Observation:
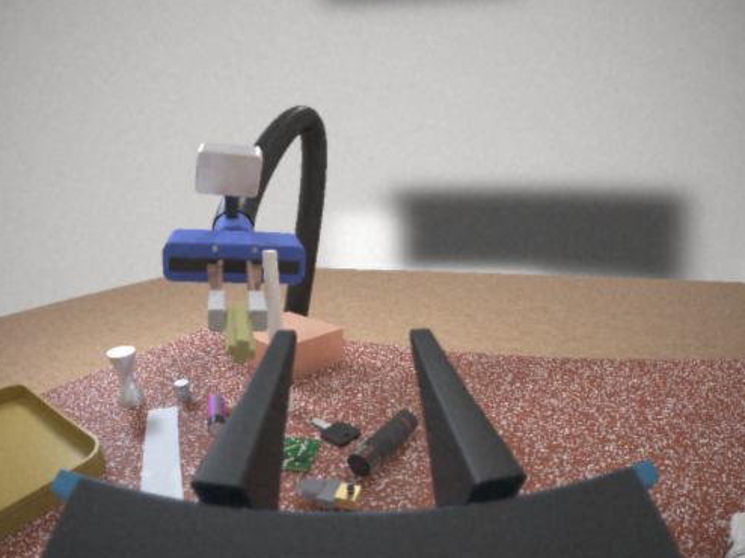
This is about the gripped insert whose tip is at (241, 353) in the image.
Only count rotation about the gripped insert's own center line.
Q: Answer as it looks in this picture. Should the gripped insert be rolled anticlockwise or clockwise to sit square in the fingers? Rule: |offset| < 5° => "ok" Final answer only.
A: anticlockwise
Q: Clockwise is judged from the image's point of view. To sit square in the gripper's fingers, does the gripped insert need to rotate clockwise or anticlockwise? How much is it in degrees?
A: 12° anticlockwise
